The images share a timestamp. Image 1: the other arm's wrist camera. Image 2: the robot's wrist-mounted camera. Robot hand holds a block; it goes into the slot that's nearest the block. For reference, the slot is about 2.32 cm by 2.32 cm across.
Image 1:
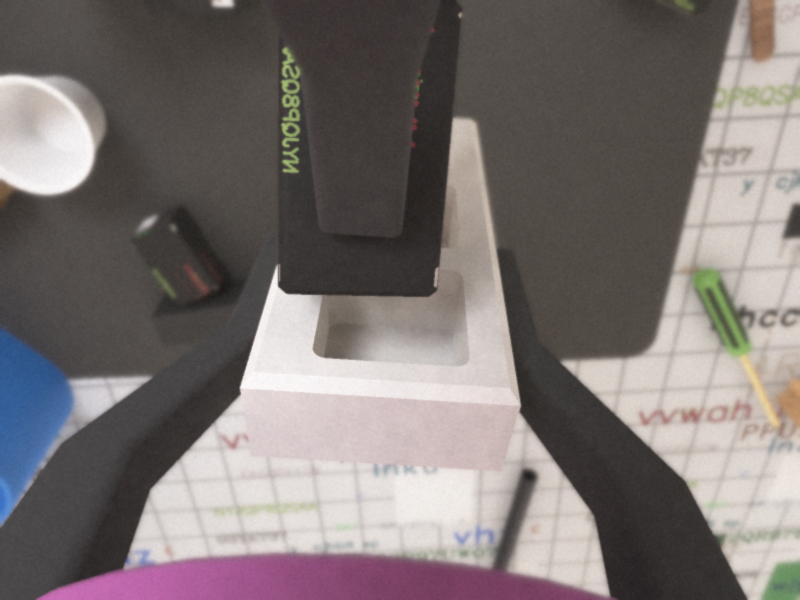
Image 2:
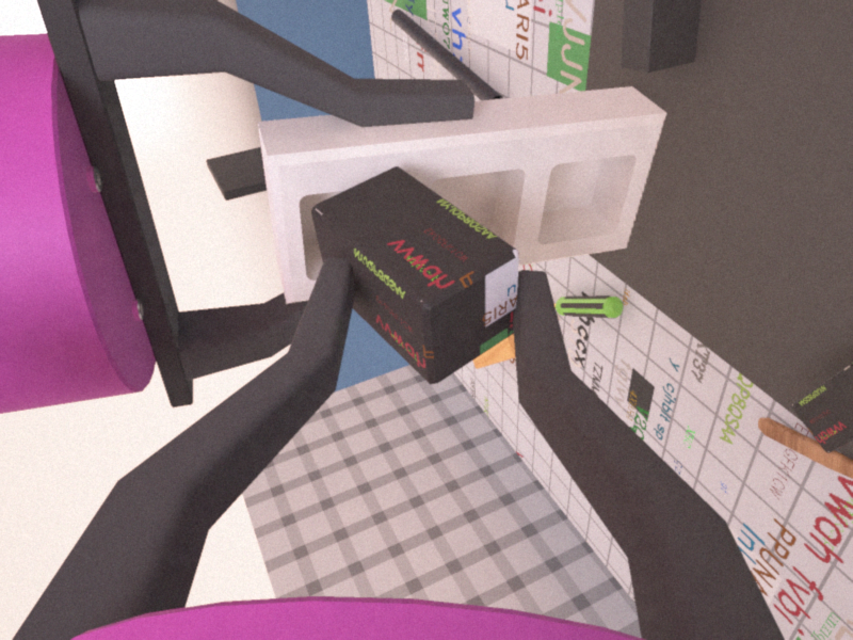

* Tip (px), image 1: (354, 273)
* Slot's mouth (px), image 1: (393, 310)
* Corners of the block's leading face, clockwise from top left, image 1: (290, 253), (410, 257), (430, 297), (284, 294)
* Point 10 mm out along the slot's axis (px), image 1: (397, 259)
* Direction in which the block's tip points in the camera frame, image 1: [-0.07, 0.94, 0.34]
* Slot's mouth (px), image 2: (353, 234)
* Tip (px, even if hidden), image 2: (361, 225)
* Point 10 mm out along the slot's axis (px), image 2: (363, 259)
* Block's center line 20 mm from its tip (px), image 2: (417, 272)
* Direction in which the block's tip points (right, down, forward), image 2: [-0.61, -0.54, 0.58]
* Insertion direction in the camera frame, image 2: [-0.30, -0.65, 0.70]
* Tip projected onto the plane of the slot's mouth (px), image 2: (354, 210)
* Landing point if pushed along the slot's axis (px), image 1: (354, 305)
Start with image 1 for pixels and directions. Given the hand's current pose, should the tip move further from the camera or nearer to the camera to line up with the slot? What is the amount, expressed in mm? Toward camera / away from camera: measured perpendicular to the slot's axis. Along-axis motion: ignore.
1 mm nearer
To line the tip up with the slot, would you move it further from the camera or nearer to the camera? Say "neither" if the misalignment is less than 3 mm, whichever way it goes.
neither
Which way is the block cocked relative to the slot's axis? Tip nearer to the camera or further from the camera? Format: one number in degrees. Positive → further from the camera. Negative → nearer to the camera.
-20
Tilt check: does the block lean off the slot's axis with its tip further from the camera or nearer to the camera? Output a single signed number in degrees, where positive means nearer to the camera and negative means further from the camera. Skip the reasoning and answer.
20
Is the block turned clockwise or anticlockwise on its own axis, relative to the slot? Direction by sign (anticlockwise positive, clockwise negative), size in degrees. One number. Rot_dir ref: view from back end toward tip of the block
7
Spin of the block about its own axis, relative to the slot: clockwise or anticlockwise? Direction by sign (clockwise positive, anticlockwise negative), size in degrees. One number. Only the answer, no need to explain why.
-7
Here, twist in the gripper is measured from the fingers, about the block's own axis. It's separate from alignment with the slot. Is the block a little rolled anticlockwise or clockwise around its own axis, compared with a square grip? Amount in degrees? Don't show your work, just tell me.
8° anticlockwise
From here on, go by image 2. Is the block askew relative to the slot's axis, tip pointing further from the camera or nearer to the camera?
Nearer
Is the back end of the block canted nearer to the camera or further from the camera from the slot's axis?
Further
